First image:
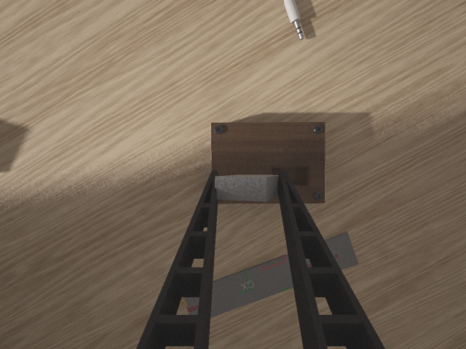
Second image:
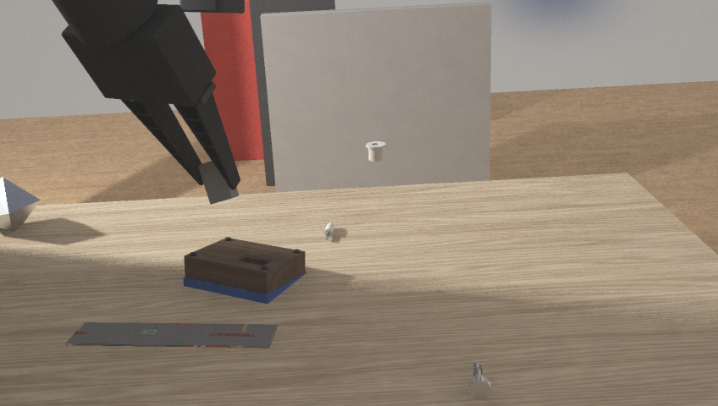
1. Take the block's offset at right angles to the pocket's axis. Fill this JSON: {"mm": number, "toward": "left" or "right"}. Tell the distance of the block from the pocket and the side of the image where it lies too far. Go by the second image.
{"mm": 22.5, "toward": "left"}
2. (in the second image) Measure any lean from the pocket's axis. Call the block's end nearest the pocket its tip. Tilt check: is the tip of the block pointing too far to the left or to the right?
right
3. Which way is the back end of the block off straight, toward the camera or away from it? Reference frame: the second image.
Away from the camera, by 13°.
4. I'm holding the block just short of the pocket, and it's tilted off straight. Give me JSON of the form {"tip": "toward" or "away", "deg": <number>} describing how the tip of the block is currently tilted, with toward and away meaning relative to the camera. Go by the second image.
{"tip": "toward", "deg": 13}
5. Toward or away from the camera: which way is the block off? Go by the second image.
Away from the camera
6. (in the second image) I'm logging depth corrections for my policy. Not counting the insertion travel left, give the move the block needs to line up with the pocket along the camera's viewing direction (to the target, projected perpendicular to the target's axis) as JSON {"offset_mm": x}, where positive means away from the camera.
{"offset_mm": -14.2}
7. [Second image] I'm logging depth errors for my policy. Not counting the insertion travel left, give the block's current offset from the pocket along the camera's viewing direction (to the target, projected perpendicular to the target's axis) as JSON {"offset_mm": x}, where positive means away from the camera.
{"offset_mm": 14.2}
